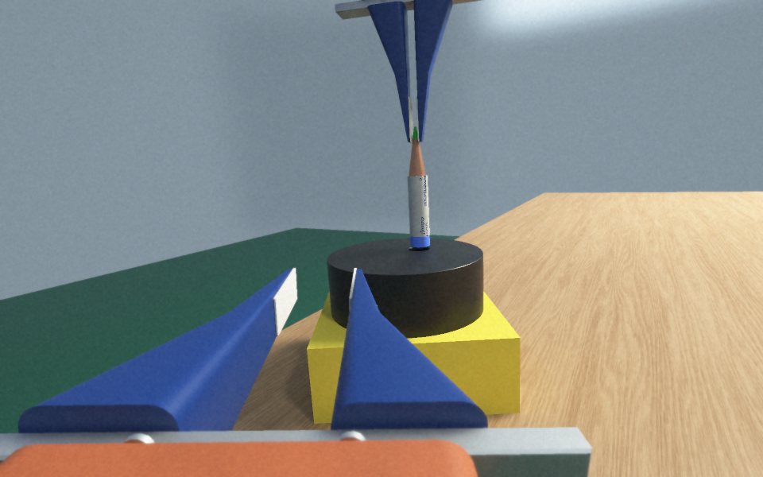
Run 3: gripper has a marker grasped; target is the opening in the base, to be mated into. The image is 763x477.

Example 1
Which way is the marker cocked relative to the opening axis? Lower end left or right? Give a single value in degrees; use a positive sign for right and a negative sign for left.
+0.2
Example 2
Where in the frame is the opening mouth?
[418, 248]
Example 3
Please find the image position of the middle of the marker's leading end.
[420, 246]
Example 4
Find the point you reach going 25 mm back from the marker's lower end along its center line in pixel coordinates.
[418, 217]
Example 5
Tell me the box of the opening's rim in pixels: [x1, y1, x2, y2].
[408, 246, 428, 251]
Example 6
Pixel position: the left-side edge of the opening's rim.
[408, 249]
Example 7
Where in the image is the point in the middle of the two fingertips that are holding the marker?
[415, 142]
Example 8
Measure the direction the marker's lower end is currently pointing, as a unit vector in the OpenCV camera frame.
[0.06, 0.98, 0.18]
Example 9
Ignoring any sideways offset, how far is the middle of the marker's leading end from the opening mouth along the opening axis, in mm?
2 mm
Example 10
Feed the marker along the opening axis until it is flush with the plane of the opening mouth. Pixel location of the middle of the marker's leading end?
[420, 248]
